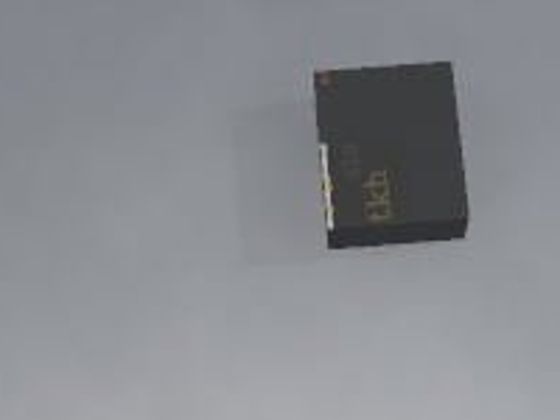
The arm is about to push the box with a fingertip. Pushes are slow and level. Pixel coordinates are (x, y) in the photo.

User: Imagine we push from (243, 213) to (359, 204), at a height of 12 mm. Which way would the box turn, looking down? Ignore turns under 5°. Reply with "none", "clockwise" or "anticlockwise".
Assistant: anticlockwise
